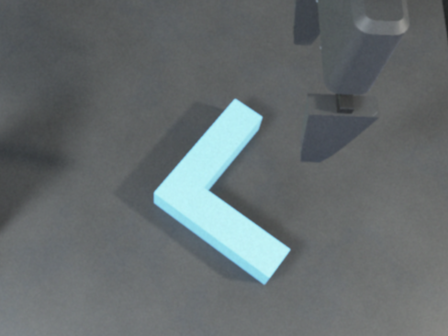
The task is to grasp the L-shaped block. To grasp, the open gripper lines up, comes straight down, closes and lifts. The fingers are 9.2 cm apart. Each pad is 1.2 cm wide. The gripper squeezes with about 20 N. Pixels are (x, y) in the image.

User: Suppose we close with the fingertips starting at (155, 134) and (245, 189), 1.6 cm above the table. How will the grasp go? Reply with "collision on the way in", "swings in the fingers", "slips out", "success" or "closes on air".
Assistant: success
